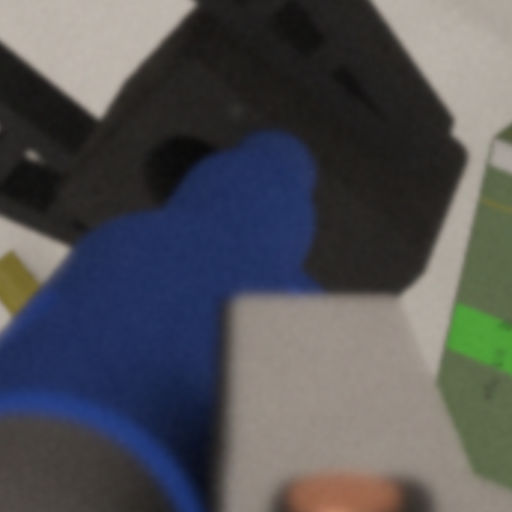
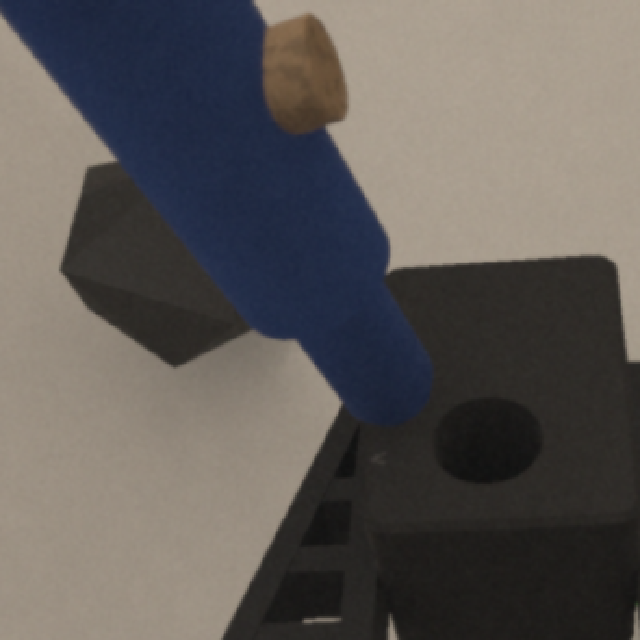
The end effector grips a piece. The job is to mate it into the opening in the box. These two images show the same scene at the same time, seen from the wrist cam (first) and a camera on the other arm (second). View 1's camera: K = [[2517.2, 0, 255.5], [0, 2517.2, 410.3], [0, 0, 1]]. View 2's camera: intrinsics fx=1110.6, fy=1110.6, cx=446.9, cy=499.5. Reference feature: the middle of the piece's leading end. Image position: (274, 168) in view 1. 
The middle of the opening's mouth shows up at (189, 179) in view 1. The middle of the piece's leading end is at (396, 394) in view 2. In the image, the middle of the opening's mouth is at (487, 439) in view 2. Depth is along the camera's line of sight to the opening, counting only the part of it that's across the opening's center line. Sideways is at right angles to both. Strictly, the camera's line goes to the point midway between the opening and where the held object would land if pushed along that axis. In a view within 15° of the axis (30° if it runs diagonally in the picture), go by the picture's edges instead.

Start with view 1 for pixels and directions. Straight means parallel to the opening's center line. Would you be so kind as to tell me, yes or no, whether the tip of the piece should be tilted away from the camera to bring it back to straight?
No
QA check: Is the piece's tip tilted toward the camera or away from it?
The tip is tilted 15° away from the camera.
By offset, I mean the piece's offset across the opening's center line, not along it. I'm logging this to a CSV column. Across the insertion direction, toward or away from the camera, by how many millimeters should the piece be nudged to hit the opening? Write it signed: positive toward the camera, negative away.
-5.5
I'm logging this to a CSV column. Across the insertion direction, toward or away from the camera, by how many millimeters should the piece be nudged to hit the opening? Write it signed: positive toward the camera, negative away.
-5.5
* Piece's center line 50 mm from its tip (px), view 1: (145, 383)
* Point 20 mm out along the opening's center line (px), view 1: (117, 309)
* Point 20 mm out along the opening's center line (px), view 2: (463, 224)
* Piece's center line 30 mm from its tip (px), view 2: (184, 82)
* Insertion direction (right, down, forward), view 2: [0.10, 0.59, 0.80]
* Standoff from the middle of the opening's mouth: 0.8 mm
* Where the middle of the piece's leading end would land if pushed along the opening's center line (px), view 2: (397, 401)
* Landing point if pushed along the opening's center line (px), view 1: (277, 163)
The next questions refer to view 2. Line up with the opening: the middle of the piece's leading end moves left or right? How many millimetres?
Right, 6.1 mm
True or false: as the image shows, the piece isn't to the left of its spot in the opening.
False
